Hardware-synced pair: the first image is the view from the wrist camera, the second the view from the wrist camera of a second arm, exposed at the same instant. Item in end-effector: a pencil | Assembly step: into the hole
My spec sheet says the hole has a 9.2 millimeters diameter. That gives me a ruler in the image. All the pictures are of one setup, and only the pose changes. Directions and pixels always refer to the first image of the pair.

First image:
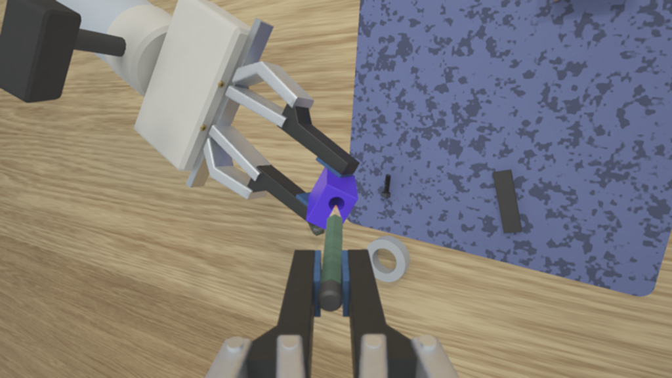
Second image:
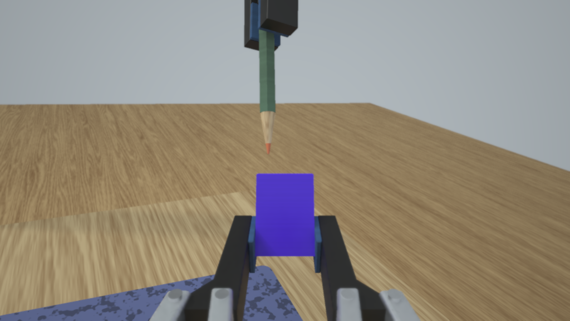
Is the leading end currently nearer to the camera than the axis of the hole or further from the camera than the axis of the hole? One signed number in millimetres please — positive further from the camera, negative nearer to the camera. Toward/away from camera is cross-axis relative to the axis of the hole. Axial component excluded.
-4.2
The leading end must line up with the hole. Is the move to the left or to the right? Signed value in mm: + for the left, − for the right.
-0.4
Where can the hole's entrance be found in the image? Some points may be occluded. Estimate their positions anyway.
[336, 204]

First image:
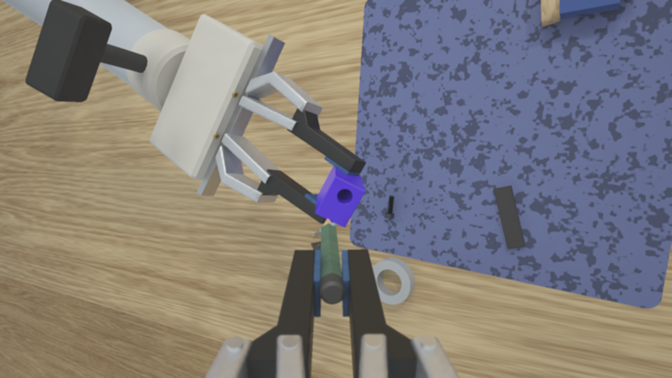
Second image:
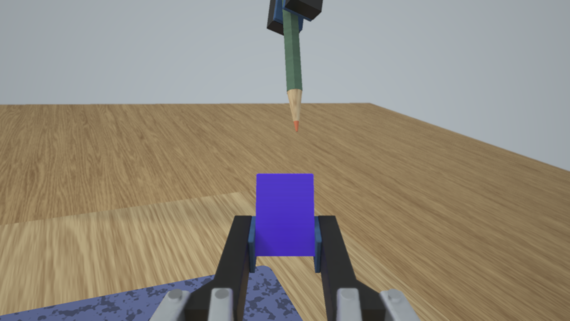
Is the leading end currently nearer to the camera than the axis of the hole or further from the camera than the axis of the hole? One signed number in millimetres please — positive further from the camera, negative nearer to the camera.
5.9
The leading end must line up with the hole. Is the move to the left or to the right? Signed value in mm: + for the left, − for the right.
-10.2
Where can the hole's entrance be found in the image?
[344, 196]

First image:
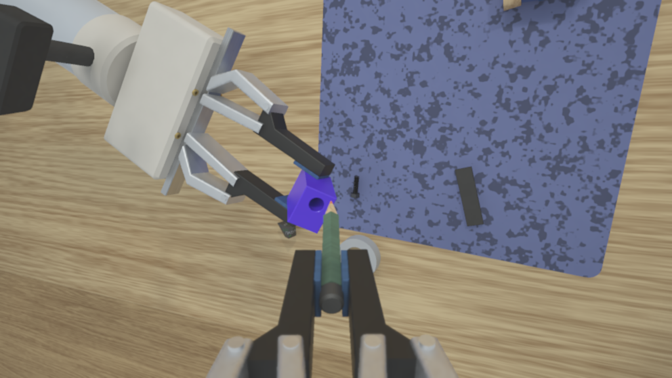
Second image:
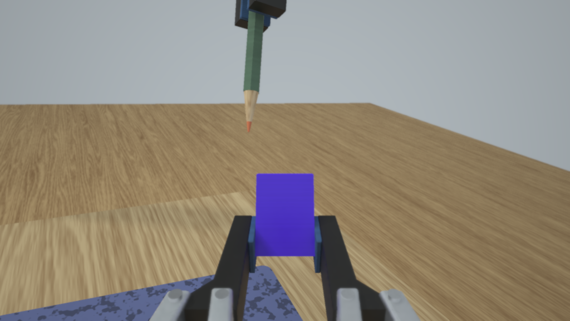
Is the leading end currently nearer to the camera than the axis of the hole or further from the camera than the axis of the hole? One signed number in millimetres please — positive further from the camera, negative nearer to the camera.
-10.6
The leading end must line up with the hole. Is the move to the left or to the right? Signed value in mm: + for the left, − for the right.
8.4
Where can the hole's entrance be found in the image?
[316, 204]

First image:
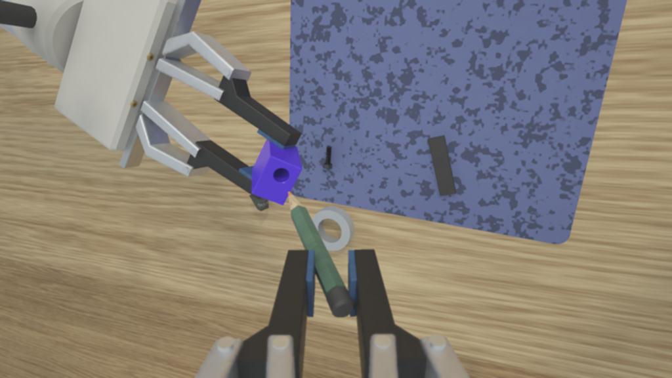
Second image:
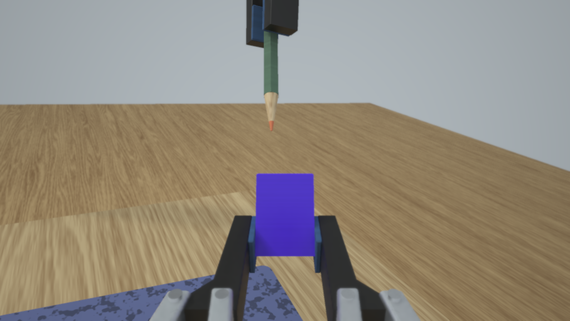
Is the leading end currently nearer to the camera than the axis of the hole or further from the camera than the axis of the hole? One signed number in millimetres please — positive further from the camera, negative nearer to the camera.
-0.8
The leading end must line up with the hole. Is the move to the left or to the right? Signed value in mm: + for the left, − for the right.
2.9
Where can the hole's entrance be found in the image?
[281, 175]
